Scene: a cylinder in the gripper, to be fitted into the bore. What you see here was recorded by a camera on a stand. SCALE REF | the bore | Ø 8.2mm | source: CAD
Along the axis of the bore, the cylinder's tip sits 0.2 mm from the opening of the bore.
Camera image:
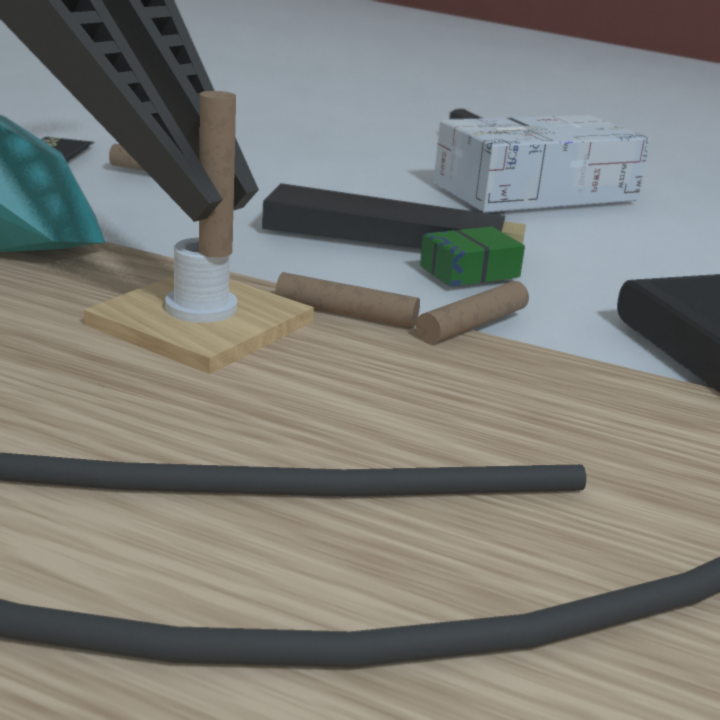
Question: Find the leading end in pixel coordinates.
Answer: [215, 251]
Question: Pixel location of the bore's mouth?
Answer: [201, 246]
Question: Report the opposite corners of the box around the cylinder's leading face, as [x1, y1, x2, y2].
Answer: [198, 245, 232, 257]
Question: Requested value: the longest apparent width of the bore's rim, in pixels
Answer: 35 px
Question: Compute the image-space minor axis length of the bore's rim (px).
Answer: 12 px
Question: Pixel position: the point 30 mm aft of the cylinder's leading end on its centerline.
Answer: [217, 122]
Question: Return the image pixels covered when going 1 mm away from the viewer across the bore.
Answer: 1.5
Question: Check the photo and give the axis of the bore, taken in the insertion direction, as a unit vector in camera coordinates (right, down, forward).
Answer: [-0.08, 0.90, 0.43]
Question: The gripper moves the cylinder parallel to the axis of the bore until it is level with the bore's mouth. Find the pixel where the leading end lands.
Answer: [215, 252]
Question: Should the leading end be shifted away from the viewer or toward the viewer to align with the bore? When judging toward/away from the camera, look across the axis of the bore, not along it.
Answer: away
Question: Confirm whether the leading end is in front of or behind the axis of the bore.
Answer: in front
